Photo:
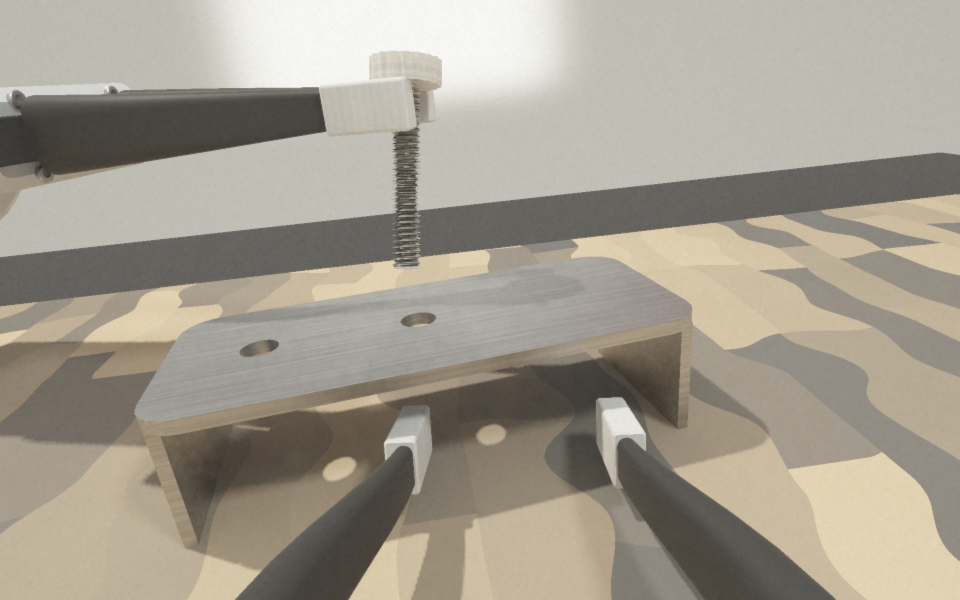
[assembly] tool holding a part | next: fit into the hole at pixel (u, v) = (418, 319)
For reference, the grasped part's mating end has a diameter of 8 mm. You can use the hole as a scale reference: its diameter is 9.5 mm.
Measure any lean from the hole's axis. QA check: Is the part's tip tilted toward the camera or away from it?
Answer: The tip is tilted 10° toward the camera.

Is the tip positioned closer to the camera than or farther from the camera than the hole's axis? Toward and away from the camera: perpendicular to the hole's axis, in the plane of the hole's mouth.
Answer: Farther

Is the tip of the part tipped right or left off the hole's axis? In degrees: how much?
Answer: 8 degrees left

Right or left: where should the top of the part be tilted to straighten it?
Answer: left
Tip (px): (406, 267)
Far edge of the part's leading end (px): (406, 266)
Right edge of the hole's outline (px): (436, 316)
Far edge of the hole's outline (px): (417, 312)
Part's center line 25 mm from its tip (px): (406, 177)
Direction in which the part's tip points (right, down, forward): [-0.02, 0.98, 0.18]
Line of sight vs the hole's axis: 67 degrees
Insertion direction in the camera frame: [0.09, 0.93, 0.37]
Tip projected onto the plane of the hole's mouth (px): (411, 300)
